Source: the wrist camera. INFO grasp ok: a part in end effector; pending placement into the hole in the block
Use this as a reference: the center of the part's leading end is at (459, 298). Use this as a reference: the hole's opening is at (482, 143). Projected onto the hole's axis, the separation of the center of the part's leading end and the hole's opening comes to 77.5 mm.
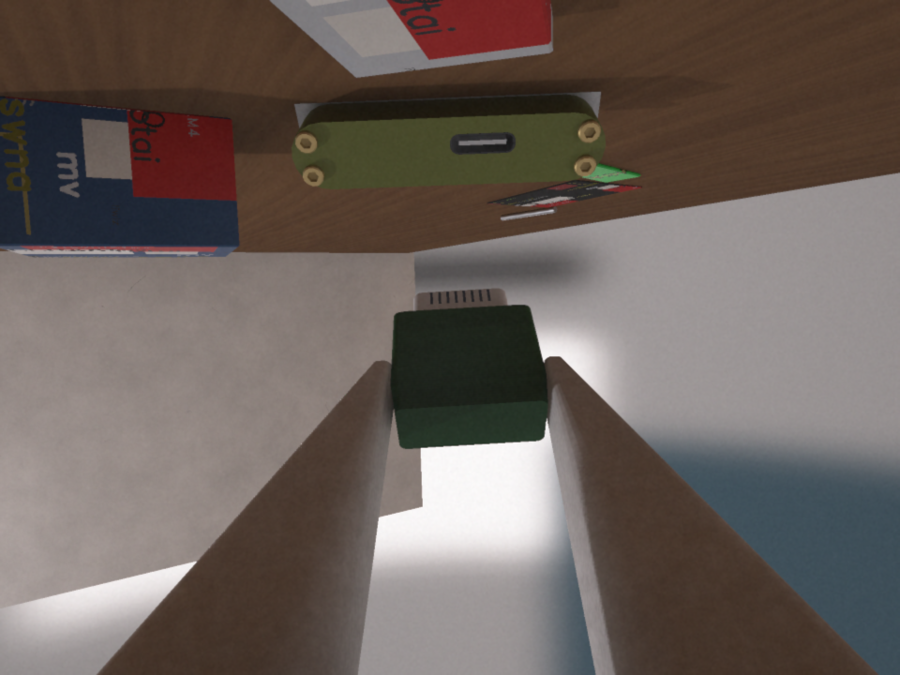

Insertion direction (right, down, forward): [0.00, -0.66, 0.75]
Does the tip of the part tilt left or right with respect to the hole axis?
Left
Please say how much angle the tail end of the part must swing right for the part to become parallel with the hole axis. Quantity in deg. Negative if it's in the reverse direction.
-3
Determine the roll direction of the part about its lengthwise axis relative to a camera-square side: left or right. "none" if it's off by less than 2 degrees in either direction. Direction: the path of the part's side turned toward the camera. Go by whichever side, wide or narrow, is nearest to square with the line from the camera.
Right
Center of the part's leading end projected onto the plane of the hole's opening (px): (457, 137)
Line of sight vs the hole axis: 22 degrees
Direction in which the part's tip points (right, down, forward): [-0.04, -0.65, 0.75]
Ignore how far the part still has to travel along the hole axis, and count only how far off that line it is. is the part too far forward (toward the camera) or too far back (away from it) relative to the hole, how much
too far forward, 2 mm
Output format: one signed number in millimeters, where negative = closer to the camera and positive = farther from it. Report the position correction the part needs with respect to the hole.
2
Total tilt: 3 degrees
